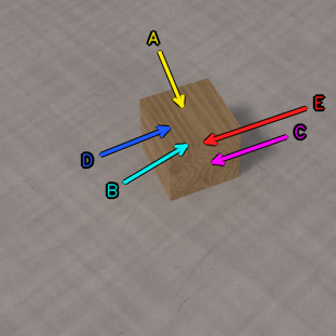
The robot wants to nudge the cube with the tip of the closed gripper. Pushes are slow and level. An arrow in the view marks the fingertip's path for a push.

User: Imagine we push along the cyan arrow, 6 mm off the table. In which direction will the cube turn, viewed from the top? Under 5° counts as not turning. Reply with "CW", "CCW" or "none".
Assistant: CW
